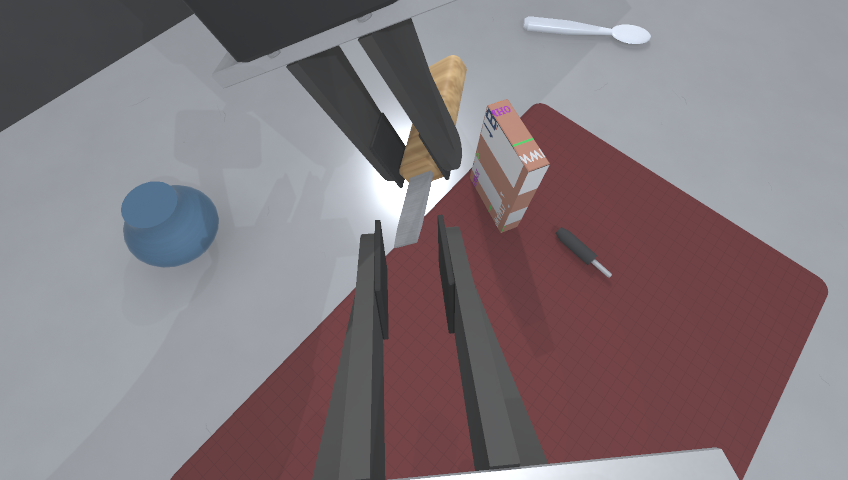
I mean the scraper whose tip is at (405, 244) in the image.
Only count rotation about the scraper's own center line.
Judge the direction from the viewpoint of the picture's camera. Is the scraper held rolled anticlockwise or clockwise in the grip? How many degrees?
11° anticlockwise
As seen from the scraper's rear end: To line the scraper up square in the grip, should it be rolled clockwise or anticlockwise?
Anticlockwise
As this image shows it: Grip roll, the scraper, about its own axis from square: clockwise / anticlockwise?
Anticlockwise
